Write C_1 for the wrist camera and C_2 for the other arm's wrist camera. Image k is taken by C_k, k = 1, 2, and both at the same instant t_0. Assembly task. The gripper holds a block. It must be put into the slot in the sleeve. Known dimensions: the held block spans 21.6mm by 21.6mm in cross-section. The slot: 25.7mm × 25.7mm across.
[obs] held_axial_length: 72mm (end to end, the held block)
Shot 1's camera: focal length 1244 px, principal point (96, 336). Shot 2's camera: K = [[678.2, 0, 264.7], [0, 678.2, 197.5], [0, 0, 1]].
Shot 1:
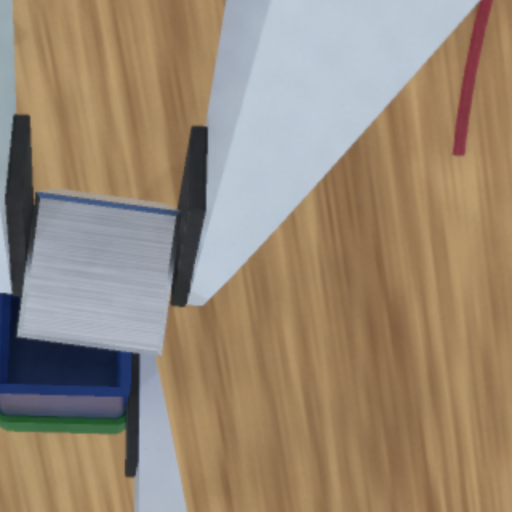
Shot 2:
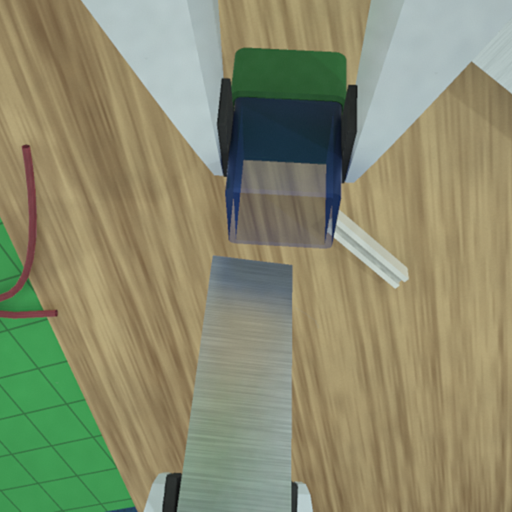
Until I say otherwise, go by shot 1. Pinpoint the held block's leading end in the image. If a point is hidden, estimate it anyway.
(103, 248)
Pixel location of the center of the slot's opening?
(61, 325)
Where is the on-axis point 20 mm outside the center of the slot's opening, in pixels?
(60, 303)
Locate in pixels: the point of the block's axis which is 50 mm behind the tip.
(100, 264)
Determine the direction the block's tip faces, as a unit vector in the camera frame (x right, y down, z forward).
[0.01, -0.12, 0.99]
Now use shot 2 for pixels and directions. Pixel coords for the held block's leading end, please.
(248, 285)
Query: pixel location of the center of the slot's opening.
(281, 220)
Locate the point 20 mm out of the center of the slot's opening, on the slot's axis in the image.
(277, 287)
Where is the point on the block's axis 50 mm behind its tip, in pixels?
(235, 449)
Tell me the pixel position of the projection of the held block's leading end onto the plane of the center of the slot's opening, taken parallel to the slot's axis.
(251, 241)
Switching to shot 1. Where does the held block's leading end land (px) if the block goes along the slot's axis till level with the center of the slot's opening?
(102, 266)
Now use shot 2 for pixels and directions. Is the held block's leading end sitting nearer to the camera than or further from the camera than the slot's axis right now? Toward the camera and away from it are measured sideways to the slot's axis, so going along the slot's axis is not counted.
further
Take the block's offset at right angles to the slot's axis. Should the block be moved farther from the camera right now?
No
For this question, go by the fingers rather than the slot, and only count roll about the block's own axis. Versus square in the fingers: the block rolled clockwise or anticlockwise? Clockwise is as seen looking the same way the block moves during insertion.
clockwise
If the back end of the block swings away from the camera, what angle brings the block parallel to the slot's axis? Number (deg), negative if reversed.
+19
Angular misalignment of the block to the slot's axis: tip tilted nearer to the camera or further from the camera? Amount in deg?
further, 19°
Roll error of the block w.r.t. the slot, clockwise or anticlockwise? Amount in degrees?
clockwise, 6°
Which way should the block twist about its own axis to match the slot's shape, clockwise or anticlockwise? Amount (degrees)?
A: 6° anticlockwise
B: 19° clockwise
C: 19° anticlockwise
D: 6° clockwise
A
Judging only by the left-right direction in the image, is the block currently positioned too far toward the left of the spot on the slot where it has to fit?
Yes
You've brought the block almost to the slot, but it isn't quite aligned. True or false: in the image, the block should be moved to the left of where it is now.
False
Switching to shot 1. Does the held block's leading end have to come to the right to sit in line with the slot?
no
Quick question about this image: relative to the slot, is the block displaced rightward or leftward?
It's displaced rightward.
